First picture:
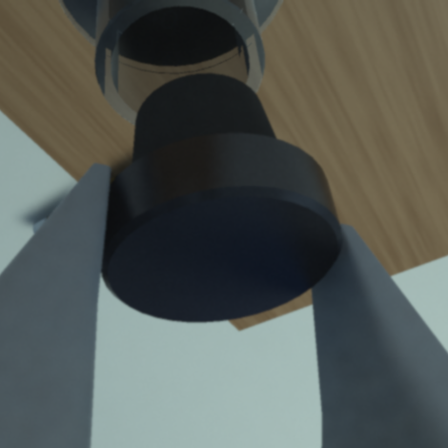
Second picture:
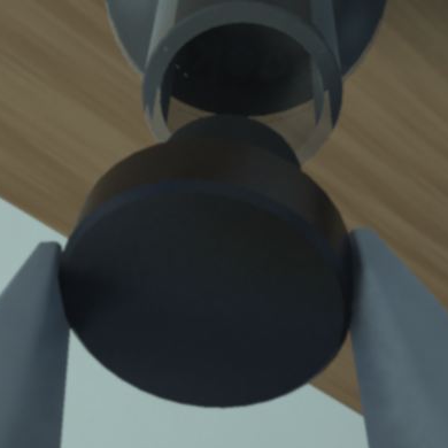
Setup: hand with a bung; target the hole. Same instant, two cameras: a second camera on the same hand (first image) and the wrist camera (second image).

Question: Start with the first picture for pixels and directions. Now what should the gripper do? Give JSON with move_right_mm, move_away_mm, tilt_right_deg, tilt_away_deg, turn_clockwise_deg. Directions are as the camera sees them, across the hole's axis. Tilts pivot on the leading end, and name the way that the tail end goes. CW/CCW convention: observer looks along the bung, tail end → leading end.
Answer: {"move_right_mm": -2.6, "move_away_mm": 2.0, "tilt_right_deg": -3, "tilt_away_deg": -6, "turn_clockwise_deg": 0}
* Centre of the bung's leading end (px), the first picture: (199, 124)
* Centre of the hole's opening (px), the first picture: (180, 70)
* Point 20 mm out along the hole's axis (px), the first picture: (186, 138)
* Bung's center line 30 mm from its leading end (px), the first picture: (223, 264)
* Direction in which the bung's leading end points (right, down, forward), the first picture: [-0.13, -0.86, 0.50]
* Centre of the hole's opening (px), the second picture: (241, 102)
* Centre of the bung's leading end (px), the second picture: (228, 183)
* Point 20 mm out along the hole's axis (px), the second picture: (238, 172)
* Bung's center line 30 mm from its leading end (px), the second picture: (201, 309)
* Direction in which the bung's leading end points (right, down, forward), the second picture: [0.14, -0.69, 0.71]
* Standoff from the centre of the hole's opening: 18.8 mm
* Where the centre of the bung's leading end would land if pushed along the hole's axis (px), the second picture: (231, 117)
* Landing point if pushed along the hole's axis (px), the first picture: (193, 60)
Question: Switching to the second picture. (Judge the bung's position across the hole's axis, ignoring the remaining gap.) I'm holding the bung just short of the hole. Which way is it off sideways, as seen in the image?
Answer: Left.
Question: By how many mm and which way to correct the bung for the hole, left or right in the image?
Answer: 1.6 mm right
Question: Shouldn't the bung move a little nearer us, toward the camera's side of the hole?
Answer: Yes
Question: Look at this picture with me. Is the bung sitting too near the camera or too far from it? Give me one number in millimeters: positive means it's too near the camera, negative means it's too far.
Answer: -2.9 mm
